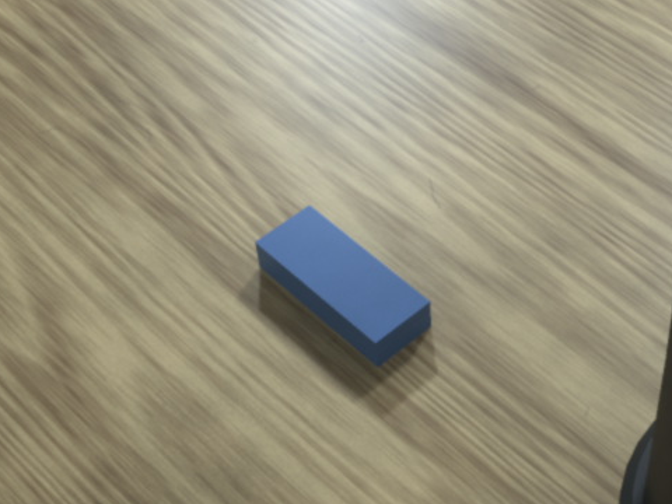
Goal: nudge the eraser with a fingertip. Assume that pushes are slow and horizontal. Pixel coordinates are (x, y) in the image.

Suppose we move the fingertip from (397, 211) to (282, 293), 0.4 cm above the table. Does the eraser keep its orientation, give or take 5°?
No.
